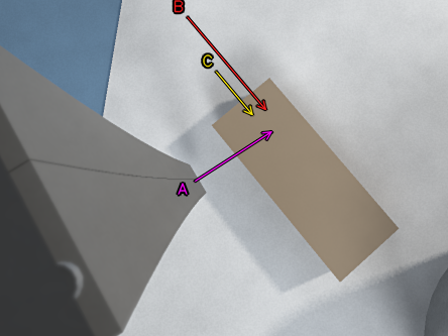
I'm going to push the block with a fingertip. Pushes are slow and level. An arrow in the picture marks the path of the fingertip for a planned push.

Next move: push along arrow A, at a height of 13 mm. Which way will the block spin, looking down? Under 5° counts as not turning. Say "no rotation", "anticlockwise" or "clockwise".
clockwise
